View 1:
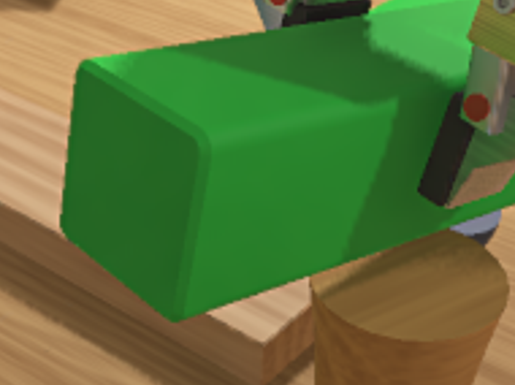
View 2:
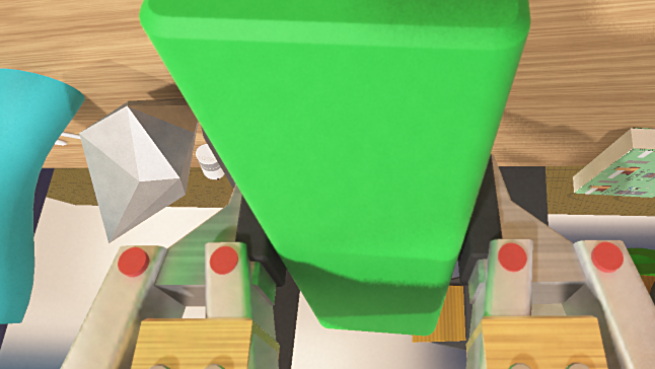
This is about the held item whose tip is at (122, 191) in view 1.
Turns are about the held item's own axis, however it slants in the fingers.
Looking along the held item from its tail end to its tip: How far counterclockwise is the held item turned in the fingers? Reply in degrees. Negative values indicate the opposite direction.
-4
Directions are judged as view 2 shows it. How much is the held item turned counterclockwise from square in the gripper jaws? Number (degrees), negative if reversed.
-4
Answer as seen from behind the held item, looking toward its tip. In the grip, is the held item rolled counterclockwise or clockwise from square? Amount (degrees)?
clockwise, 4°
